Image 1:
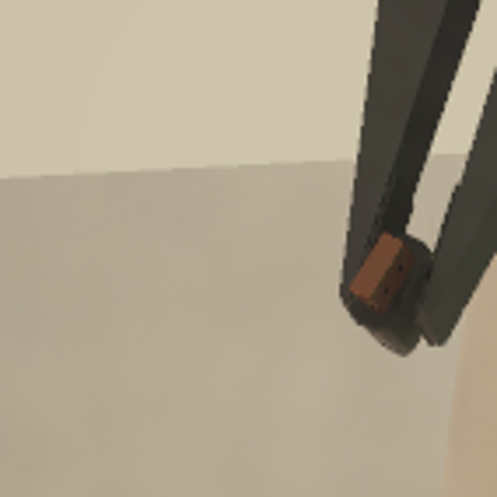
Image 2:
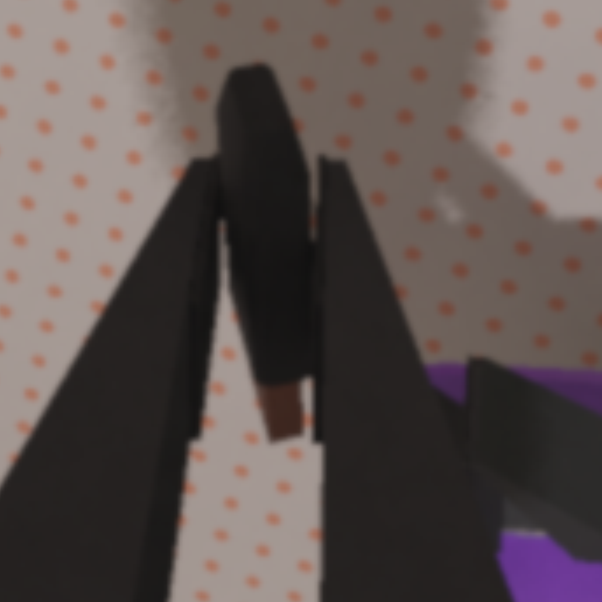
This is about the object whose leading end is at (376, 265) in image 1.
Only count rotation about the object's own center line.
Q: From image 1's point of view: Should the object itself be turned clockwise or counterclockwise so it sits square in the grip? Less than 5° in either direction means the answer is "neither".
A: Counterclockwise
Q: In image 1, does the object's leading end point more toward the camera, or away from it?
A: Toward
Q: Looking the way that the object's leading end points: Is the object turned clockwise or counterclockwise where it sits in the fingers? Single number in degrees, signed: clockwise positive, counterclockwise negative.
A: -15
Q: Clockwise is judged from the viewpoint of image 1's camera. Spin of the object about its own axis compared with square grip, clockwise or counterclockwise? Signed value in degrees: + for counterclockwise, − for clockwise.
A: -15
